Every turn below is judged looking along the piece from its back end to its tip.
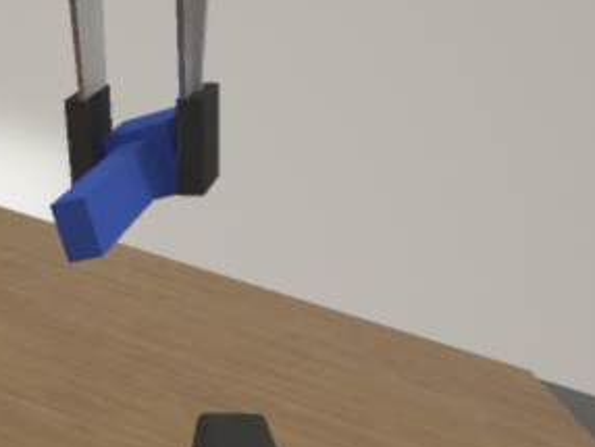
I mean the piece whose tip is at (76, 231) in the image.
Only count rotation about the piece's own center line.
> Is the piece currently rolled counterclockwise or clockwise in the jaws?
Clockwise
